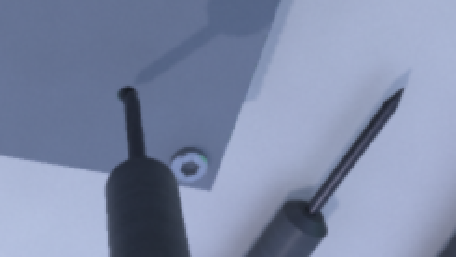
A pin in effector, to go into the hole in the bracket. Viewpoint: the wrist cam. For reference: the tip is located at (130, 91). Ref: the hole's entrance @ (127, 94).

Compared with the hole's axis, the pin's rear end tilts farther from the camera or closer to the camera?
Closer
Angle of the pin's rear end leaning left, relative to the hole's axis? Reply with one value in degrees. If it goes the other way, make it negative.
0
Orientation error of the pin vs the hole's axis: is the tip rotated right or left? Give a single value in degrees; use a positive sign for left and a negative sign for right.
0
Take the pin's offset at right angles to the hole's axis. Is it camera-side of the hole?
Yes.
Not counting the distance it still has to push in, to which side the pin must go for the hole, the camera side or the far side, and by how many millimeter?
To the far side, 1.7 mm.
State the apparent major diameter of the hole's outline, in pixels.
19
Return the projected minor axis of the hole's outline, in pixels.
16
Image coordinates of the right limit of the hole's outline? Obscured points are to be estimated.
(137, 93)
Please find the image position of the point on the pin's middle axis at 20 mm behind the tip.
(136, 147)
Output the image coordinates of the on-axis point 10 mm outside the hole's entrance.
(132, 132)
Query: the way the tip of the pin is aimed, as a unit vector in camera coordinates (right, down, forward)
[0.02, -0.33, 0.95]
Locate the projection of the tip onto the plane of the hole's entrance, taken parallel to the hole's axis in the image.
(129, 85)
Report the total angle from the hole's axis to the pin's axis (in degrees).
12
